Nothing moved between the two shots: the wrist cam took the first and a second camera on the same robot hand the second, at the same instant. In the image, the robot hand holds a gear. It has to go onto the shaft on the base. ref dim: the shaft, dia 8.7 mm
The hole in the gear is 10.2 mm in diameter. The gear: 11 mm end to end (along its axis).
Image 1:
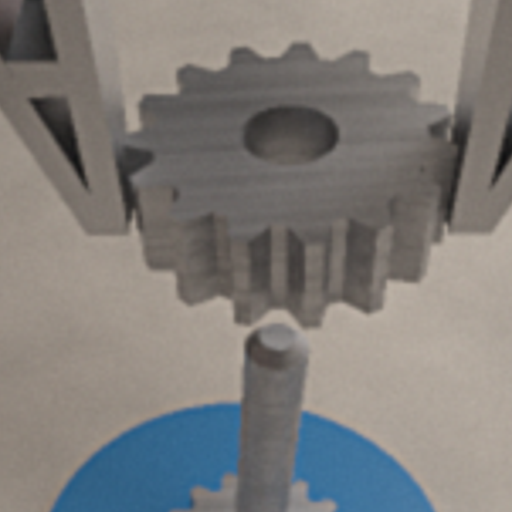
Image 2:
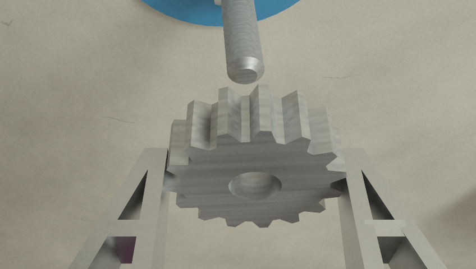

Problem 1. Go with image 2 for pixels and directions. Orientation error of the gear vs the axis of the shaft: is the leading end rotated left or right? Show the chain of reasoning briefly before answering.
Leading end at [254, 142]
10 mm back along its center line: [255, 183]
If it were straight, that would be at [258, 183]
The difference has a component of 3.9 px left
At about 5.21 px/mm, that's 3.9 / 5.21 = 0.7 mm
Its tail end leans asin(0.7 / 10) = 4° that way, so its leading end points right
Final answer: right
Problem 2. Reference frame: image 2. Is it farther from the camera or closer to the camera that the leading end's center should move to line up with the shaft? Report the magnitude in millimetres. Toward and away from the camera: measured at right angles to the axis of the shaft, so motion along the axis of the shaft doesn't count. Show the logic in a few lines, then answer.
Image 2: leading end at [254, 142], shaft at [246, 76]
Image 1: leading end at [289, 221], shaft at [278, 336]
Let g be the gap along the axis, d the offset away from image 2's camera, and s the offset to the right in image 2
s ≈ -0.1 mm
In image 2 it looks 13.5 mm out along the axis: 0.7 g + 0.71 d = 13.5
In image 1 it looks 12.7 mm out along the axis: 0.73 g - 0.68 d + 0.11 s = 12.7
Solving: g = 18.3 mm, d = 1.0 mm
Final answer: 1.0 mm closer
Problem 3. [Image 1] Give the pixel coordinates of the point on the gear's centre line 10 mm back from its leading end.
[290, 140]
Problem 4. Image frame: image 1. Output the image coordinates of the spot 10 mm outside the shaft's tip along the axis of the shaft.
[284, 274]
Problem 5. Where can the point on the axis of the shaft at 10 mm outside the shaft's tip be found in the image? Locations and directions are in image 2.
[250, 109]
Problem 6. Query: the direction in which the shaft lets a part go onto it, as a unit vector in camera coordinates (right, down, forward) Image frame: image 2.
[-0.07, -0.78, 0.62]
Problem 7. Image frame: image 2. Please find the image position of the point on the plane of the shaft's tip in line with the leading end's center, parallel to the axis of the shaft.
[246, 79]
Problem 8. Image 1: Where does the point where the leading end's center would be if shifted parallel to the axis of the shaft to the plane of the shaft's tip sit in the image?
[277, 340]
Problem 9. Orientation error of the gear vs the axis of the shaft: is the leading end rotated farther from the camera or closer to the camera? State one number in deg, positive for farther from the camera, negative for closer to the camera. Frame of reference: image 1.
1
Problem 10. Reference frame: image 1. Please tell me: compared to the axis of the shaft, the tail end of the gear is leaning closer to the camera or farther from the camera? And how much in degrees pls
1 degree closer
